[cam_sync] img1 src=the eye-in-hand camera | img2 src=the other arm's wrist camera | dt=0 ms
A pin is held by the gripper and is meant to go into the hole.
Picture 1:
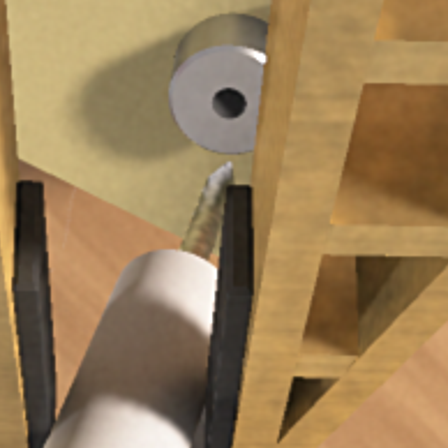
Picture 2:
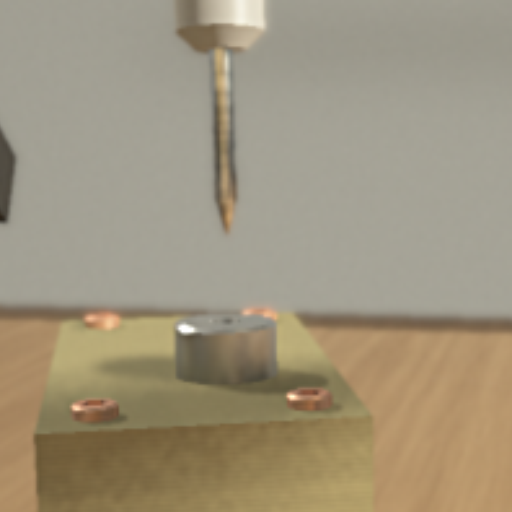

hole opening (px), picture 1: (229, 103)
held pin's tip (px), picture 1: (229, 163)
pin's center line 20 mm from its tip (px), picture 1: (180, 288)
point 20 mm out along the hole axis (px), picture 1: (210, 232)
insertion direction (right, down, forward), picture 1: [0.11, -0.73, 0.68]
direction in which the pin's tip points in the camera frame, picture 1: [0.23, -0.67, 0.71]
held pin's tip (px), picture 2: (227, 234)
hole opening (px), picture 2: (225, 320)
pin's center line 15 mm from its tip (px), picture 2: (222, 97)
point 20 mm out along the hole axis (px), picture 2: (221, 139)
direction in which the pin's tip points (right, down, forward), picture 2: [0.03, 1.00, 0.04]
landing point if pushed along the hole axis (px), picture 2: (229, 321)
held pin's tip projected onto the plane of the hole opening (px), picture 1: (237, 103)
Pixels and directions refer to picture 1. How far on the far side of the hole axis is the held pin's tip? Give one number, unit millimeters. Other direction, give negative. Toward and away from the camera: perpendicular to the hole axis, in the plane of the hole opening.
-0.1
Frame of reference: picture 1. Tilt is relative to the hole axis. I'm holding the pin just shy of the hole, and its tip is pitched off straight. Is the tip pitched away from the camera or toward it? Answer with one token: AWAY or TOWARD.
AWAY
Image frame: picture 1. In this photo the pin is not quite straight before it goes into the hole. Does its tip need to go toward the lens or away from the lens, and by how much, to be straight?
Toward the lens, 3°
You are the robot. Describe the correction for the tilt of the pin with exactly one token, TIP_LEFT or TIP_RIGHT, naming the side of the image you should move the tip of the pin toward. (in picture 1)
TIP_LEFT
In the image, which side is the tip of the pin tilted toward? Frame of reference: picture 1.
Right
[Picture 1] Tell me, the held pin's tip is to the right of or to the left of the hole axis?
right
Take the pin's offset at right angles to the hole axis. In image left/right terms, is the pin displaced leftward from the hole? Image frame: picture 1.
No
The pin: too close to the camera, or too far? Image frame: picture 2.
Too close
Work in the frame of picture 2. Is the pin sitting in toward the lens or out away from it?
in
